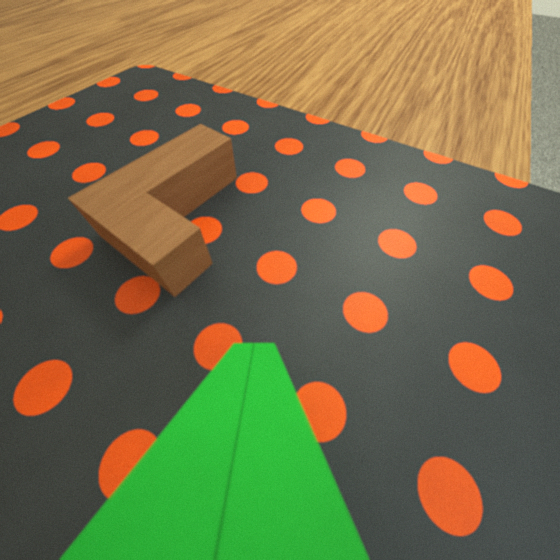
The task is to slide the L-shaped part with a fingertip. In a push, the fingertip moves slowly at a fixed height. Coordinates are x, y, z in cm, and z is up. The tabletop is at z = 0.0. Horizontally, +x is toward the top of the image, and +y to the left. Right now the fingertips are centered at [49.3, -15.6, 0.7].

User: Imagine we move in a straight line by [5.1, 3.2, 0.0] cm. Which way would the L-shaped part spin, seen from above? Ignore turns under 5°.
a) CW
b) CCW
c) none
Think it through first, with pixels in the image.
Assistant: The push goes from [254, 355] to [189, 243].
In the image, it goes mostly up.
The center of mass is at [165, 202]. Projected to the push's height, it's at [168, 210].
The push's line passes through the center of mass.
Pushing up, through the center of mass, slides it with almost no turn.
Answer: c

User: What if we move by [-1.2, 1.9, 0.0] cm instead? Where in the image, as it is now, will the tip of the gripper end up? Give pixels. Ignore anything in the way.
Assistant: [195, 393]

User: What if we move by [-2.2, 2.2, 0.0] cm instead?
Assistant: [178, 425]

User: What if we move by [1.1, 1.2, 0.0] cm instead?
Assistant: [225, 325]

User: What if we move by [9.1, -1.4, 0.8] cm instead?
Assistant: [289, 174]
